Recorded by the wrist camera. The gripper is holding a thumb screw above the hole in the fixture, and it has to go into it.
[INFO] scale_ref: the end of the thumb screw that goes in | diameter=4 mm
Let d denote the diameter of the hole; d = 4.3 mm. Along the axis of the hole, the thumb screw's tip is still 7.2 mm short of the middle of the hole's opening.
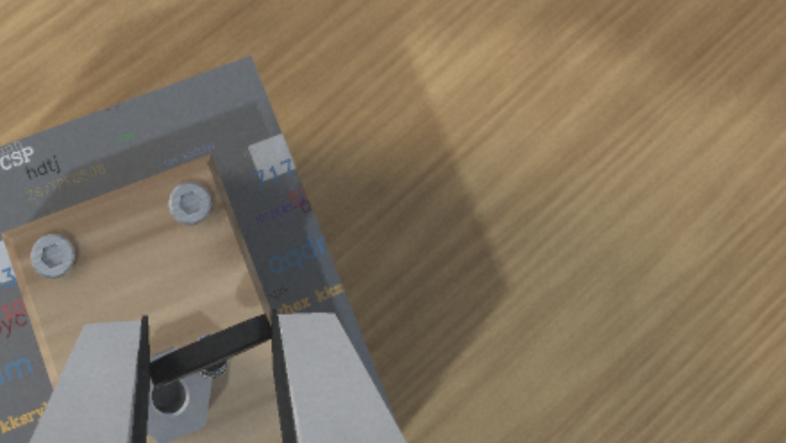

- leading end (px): (211, 362)
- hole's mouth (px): (169, 395)
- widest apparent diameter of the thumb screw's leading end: 34 px
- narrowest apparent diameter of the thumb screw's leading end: 32 px
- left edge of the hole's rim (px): (151, 395)
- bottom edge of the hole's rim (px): (168, 414)
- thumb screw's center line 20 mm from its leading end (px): (211, 354)
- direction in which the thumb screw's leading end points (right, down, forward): [-0.02, 0.34, 0.94]
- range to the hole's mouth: 16.7 cm
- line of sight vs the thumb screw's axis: 2°
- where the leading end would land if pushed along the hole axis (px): (206, 360)
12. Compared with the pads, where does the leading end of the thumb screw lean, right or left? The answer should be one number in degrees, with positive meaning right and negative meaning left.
0
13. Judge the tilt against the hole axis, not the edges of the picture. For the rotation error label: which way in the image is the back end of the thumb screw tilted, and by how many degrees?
Left, 5°
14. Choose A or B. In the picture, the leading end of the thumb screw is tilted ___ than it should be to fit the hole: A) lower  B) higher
A
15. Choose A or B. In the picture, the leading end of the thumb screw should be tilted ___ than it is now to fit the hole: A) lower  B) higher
B
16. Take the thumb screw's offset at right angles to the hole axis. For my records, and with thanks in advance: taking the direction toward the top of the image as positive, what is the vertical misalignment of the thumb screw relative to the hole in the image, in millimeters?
+4 mm
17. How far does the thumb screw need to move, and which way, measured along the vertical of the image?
4 mm toward the bottom
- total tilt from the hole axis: 6°
